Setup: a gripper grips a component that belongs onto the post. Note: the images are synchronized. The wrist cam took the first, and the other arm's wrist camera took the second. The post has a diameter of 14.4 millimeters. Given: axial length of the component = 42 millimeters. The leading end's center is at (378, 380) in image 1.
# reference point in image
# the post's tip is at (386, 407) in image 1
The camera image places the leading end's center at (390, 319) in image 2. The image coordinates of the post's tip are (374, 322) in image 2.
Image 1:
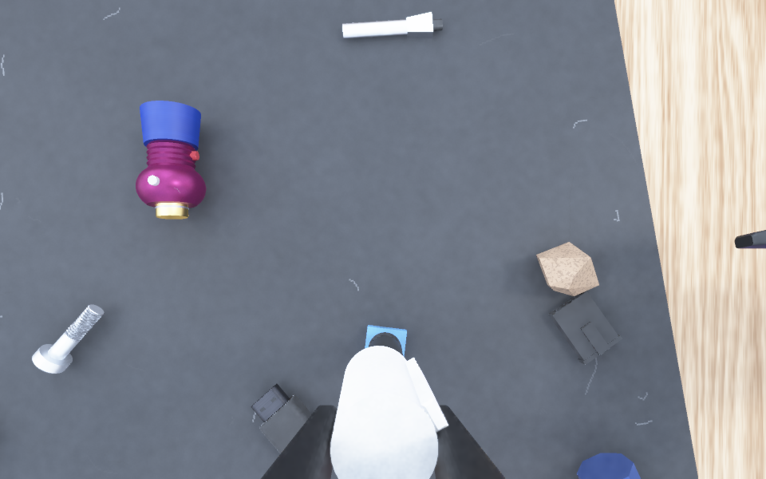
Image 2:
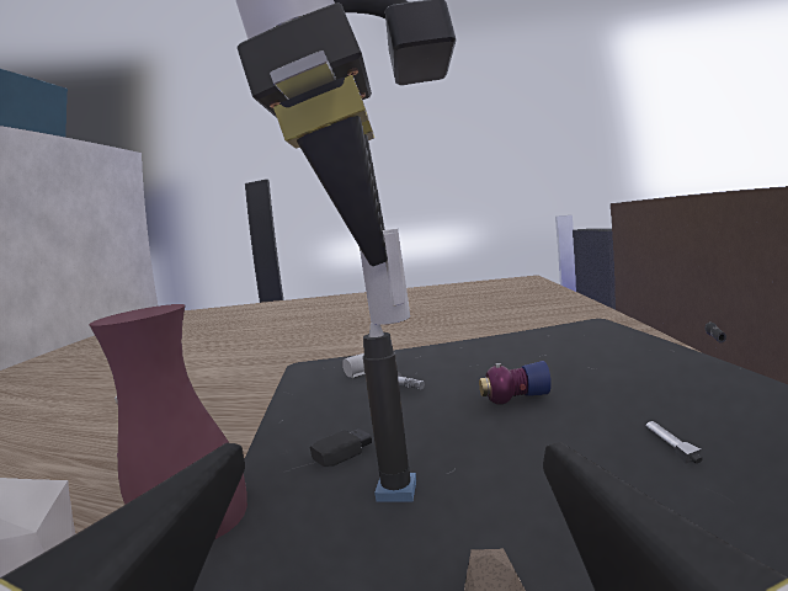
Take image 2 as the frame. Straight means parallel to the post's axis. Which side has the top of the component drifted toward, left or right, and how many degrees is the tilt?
Left, 1.9°
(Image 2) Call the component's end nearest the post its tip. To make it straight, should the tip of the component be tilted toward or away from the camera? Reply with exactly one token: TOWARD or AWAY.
TOWARD
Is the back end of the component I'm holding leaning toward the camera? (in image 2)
Yes.
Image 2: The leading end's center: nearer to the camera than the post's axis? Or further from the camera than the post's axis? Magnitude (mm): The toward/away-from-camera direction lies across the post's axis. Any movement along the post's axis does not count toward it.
Further, 1.6 mm
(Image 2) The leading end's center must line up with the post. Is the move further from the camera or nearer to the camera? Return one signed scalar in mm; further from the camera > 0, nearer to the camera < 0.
-1.6
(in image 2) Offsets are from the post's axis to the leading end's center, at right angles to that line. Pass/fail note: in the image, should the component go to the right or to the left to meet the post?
To the left
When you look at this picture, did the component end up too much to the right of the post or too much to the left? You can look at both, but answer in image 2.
right
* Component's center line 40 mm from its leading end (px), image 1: (384, 444)
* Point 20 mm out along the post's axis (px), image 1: (386, 435)
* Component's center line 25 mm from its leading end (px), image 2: (383, 267)
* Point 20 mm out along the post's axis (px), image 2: (369, 281)
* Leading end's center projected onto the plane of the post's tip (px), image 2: (390, 320)
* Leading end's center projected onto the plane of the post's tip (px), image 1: (378, 379)
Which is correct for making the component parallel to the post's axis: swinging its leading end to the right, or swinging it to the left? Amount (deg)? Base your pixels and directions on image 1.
Right, 2.2 degrees
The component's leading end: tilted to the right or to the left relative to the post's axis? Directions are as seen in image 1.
Left
